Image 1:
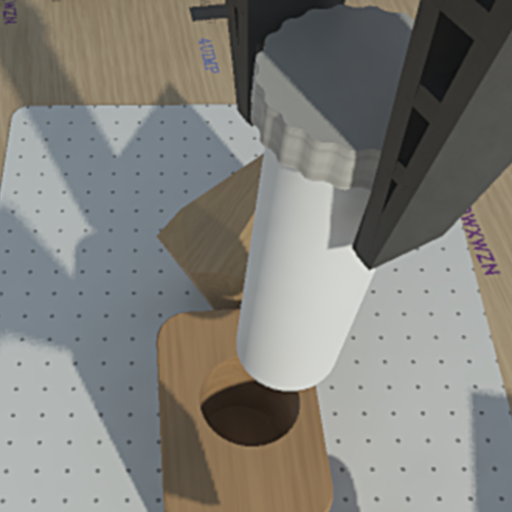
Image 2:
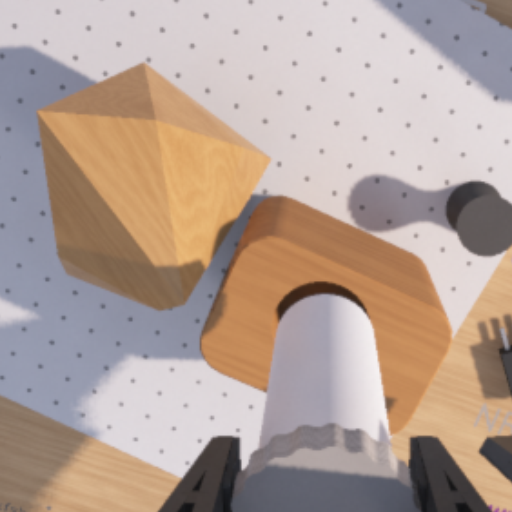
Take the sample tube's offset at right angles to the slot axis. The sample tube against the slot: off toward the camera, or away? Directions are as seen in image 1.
away

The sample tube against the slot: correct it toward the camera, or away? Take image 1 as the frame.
toward the camera

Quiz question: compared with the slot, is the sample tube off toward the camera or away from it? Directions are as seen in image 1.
Away from it

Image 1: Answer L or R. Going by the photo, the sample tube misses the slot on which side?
R
